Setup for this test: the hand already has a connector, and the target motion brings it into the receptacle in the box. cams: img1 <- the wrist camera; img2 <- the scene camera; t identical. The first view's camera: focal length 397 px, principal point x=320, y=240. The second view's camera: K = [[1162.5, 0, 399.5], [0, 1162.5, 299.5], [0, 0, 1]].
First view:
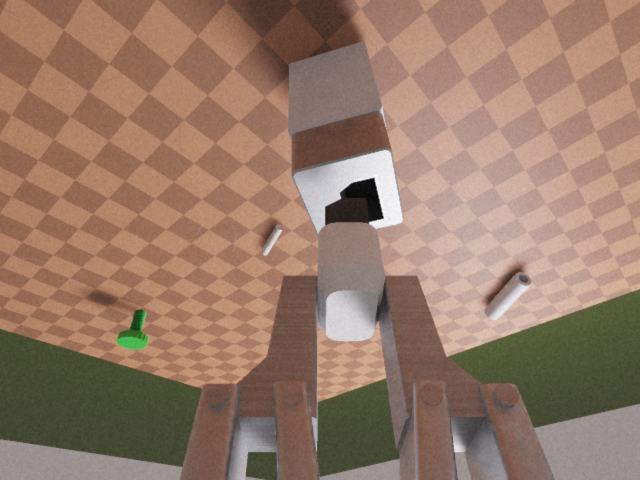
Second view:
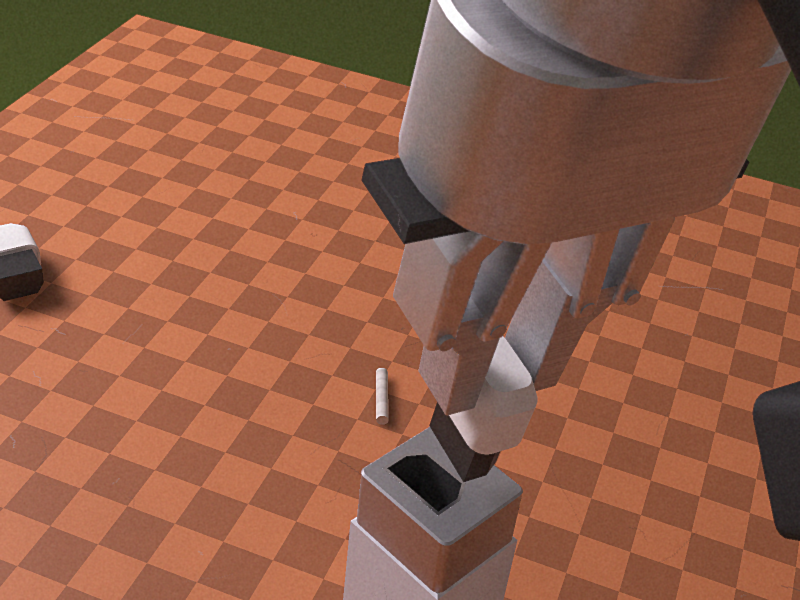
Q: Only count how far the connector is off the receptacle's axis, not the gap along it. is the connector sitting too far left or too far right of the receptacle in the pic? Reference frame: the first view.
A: too far left

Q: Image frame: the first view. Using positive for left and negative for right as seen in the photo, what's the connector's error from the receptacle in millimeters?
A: +7 mm

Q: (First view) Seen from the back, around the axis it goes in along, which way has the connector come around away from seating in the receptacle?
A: Clockwise

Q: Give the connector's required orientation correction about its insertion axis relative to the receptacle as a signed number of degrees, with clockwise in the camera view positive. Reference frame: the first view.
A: -16°

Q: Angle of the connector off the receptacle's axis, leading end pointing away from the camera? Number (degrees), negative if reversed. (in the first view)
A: +8

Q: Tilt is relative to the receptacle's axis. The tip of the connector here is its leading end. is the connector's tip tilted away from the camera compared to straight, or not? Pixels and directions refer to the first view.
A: yes

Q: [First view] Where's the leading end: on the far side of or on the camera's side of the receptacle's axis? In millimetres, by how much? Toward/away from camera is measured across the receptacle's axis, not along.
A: Camera's side, 6 mm

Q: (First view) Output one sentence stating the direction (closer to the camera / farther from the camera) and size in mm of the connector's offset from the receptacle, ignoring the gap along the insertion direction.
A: The connector is 6 mm closer to the camera.
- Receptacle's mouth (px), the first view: x=361, y=203
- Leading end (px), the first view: x=344, y=224
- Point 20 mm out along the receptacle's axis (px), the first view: x=368, y=243
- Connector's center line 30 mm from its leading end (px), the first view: x=348, y=289
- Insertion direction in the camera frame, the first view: [-0.04, -0.76, 0.65]
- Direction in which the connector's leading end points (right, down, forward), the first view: [0.00, -0.66, 0.75]
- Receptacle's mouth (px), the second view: x=428, y=479
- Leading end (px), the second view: x=464, y=448
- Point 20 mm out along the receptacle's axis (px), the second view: x=435, y=433
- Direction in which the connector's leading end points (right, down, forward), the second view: [-0.19, 0.70, 0.69]
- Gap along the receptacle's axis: 15 mm
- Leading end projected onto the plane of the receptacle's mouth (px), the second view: x=458, y=482
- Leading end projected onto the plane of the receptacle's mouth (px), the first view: x=340, y=194

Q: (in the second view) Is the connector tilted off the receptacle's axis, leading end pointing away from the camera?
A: Yes
